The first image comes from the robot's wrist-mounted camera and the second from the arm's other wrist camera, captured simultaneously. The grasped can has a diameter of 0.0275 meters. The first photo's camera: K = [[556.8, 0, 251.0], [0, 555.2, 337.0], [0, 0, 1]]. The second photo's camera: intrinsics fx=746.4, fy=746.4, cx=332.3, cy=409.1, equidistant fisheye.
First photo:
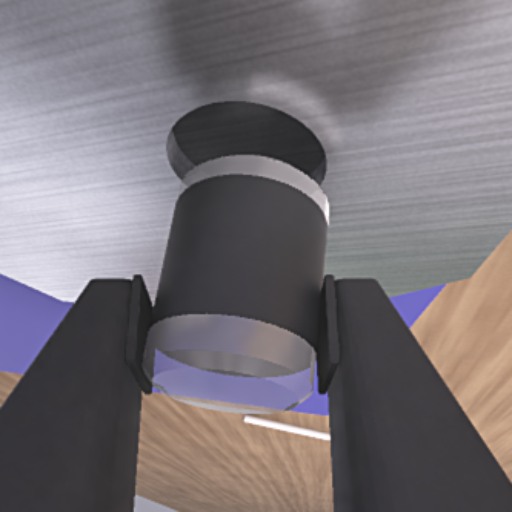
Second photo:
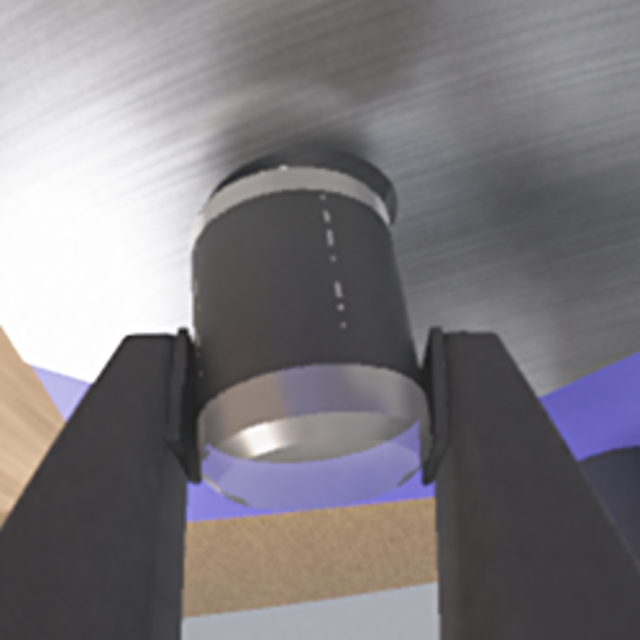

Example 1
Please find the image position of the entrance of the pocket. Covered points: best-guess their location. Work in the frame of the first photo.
[246, 163]
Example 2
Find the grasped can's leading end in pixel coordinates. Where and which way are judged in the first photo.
[254, 198]
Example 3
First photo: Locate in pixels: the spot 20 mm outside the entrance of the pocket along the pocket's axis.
[230, 259]
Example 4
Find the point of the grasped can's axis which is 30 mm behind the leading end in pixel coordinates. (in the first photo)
[232, 349]
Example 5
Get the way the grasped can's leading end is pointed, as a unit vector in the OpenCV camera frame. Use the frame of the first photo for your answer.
[0.13, -0.92, 0.37]
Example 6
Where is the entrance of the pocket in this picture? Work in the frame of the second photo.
[301, 217]
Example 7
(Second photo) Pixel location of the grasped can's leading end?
[288, 225]
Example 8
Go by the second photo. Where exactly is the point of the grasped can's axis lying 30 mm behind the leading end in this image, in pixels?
[312, 419]
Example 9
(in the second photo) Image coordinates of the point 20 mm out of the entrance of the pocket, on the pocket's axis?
[316, 332]
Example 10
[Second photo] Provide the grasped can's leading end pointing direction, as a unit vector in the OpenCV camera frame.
[-0.13, -0.90, 0.42]
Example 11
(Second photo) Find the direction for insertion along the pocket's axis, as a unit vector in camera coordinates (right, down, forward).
[-0.13, -0.90, 0.42]
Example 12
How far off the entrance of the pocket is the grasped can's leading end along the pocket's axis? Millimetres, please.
4.5 mm
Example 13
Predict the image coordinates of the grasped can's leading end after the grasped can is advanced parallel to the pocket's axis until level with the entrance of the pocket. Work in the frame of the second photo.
[285, 201]
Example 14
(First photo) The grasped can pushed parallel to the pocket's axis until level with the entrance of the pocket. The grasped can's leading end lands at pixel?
[257, 178]
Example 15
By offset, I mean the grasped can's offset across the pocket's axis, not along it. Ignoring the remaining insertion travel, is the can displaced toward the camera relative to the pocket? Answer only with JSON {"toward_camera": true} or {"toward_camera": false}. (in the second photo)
{"toward_camera": true}
